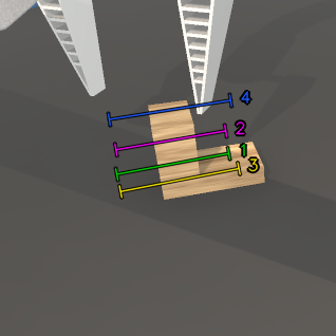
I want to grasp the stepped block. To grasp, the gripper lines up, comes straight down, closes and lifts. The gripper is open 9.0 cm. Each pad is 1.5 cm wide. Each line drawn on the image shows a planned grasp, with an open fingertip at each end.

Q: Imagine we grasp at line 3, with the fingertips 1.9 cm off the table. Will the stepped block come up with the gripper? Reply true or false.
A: true
